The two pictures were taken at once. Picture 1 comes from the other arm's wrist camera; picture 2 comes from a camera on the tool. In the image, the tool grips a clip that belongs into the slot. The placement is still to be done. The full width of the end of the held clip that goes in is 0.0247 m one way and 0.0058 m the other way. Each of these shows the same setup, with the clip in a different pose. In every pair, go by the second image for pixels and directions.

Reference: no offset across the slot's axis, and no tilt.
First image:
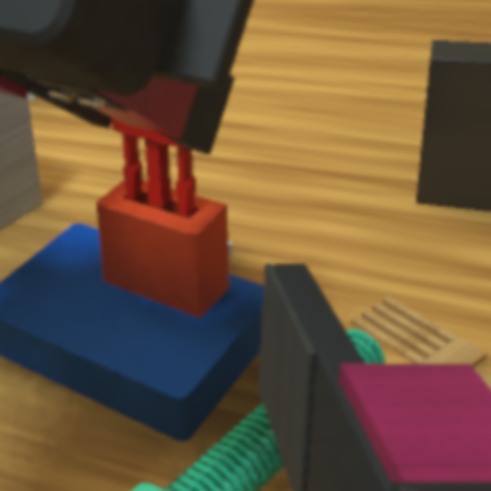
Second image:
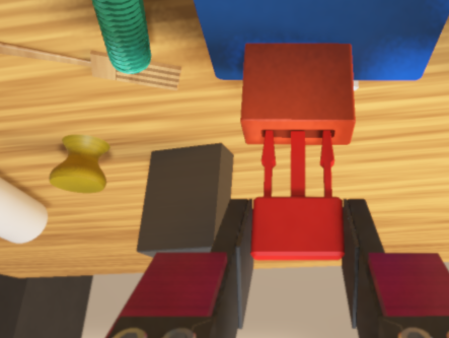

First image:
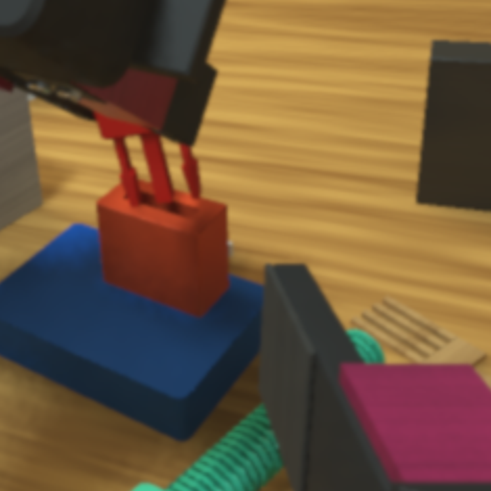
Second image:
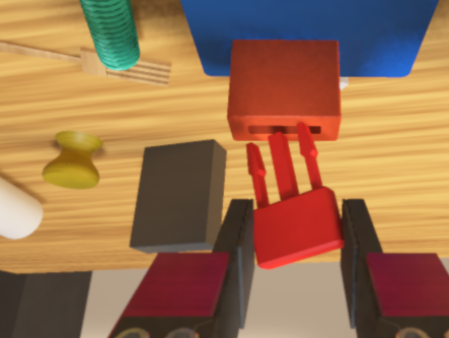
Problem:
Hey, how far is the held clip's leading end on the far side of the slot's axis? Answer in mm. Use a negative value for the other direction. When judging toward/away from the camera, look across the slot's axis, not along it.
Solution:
-0.3
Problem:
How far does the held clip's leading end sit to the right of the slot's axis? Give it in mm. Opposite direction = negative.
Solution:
-2.6
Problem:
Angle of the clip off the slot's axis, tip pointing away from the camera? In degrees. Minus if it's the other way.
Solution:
1
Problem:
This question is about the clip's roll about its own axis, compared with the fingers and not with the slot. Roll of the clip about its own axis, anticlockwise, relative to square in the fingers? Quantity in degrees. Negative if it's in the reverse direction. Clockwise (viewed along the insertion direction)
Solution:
24

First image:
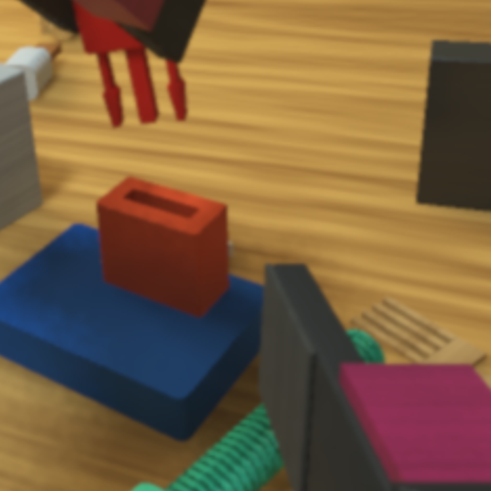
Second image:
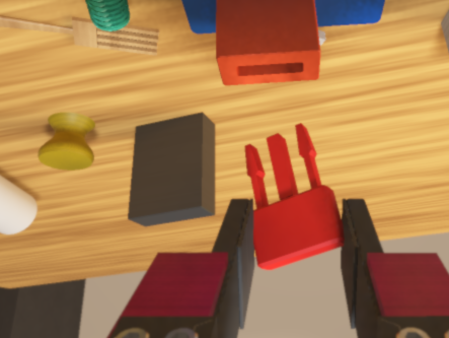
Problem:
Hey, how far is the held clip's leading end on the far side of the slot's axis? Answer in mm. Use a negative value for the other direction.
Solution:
-1.9
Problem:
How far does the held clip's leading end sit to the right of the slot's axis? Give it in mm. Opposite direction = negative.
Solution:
0.5
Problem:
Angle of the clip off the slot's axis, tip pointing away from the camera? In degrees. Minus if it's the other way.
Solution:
1
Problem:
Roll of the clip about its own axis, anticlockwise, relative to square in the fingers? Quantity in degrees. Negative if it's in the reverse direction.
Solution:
23

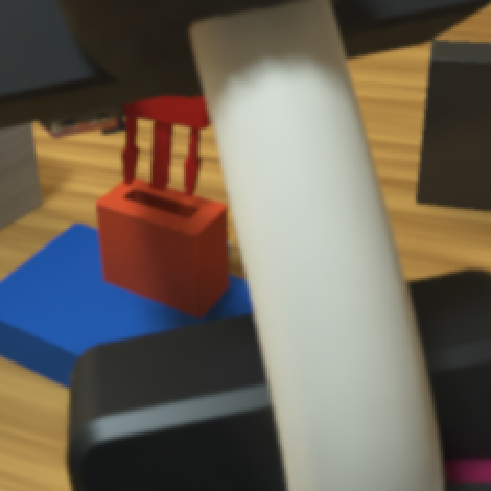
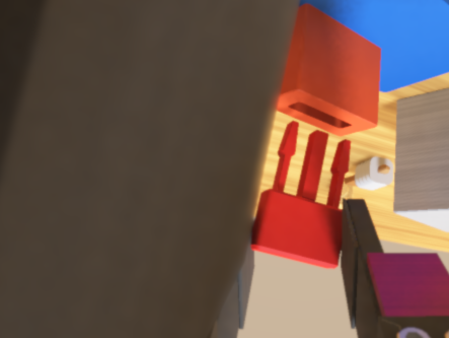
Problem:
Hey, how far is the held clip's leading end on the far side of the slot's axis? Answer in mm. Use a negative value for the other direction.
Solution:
0.1
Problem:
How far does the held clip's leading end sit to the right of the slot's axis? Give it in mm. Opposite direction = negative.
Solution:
-0.1
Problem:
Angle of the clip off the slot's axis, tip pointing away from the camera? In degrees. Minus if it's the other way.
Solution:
1
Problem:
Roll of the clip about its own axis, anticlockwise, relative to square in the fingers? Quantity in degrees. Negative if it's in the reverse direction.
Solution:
-23

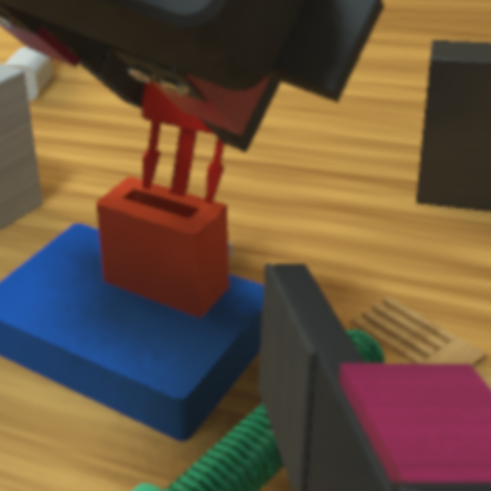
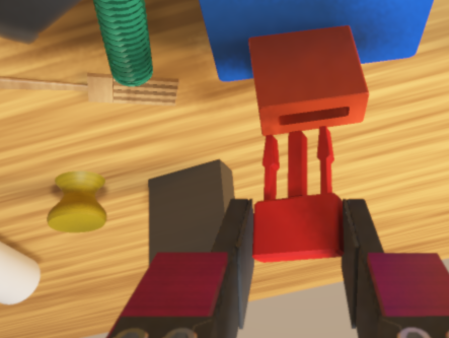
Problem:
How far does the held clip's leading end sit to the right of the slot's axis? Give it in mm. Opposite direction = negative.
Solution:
-6.8
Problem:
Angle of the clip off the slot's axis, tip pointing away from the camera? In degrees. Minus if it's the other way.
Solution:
-3
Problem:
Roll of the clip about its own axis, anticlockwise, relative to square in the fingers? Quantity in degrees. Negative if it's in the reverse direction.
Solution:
21
